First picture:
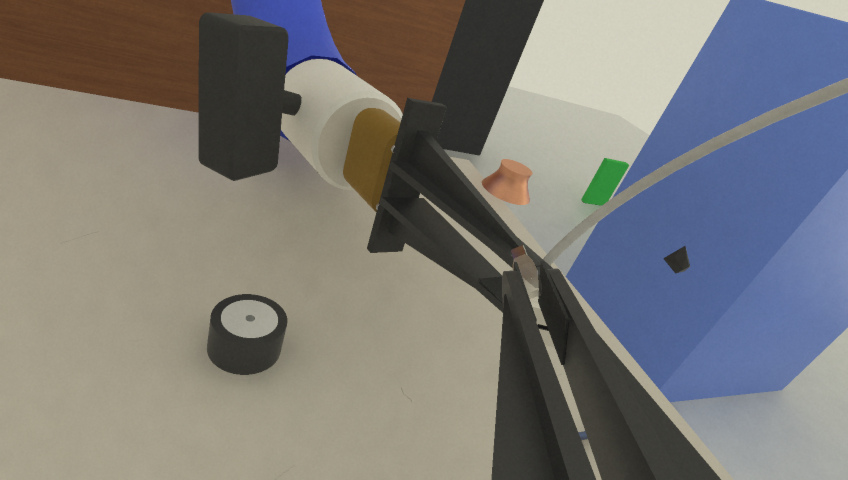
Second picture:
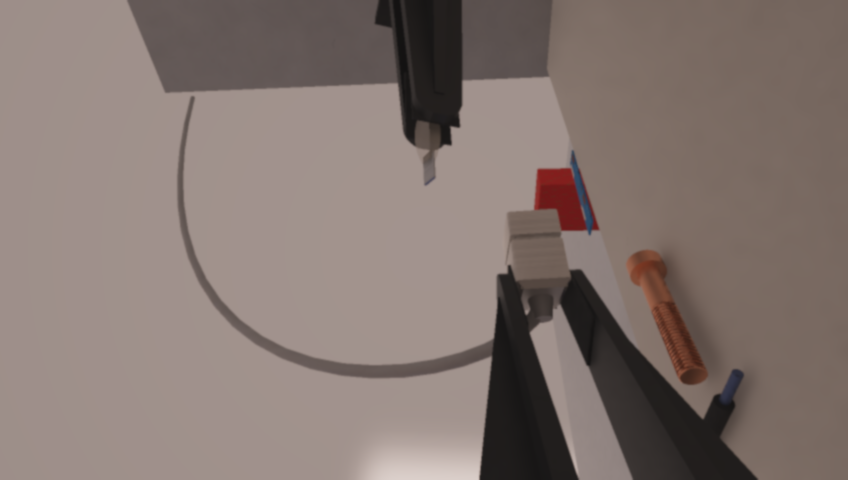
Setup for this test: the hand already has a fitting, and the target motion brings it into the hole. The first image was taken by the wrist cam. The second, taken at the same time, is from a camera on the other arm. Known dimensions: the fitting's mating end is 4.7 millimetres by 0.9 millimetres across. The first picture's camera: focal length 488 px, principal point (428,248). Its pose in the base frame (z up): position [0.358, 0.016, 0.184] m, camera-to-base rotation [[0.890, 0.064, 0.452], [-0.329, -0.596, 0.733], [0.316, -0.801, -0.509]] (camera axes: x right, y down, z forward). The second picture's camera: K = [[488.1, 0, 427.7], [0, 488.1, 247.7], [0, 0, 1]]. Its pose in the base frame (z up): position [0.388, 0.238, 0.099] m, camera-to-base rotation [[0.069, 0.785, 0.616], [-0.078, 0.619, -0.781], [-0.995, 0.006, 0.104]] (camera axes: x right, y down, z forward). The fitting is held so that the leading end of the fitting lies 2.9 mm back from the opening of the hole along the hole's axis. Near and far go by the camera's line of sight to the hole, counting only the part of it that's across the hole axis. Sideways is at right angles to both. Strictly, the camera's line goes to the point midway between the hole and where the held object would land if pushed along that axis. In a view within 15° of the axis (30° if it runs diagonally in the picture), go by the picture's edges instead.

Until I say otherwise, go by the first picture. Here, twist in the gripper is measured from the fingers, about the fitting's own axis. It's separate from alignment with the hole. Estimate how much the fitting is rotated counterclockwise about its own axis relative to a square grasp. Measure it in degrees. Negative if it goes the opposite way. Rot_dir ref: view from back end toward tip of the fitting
22
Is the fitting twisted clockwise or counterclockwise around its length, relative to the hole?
Counterclockwise
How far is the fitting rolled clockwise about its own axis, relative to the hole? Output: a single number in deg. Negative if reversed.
-42
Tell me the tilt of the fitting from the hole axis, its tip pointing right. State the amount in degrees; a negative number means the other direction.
0
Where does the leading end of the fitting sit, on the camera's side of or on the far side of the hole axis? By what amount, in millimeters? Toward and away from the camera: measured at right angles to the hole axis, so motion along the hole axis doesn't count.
36 mm to the camera's side
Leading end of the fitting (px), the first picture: (517,248)
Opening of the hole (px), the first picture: (543,327)
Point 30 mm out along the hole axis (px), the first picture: (564,386)
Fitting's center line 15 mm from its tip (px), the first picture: (525,271)
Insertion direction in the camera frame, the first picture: [-0.01, -0.46, 0.89]
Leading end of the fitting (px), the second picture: (429,181)
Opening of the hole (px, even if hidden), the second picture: (528,227)
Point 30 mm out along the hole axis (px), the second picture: (515,152)
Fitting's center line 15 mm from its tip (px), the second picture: (427,140)
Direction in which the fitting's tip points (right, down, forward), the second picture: [0.04, 0.86, -0.51]
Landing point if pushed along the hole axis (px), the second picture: (430,189)
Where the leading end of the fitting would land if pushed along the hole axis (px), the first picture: (515,244)
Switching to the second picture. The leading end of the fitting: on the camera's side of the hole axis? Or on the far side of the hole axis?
Camera's side
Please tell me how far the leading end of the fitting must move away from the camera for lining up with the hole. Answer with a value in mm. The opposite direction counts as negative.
25
